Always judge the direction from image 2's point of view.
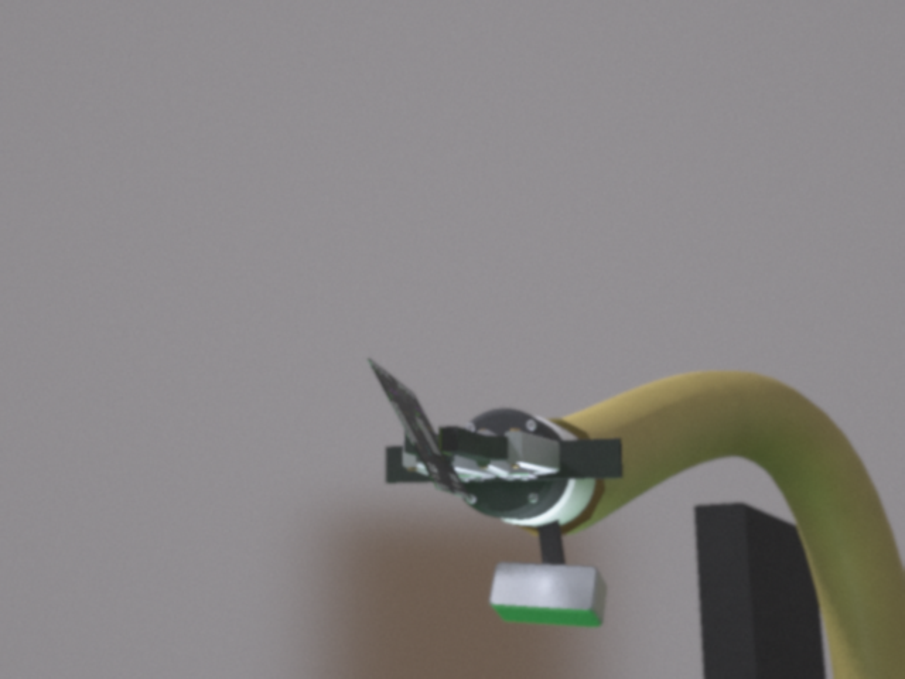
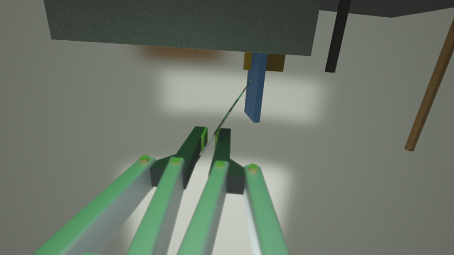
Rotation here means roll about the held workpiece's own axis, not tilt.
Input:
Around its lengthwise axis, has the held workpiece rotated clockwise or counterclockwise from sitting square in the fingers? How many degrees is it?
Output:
Clockwise, 28 deg
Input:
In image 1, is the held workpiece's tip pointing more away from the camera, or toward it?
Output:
Toward
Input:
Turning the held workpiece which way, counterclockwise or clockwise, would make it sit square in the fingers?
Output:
Counterclockwise
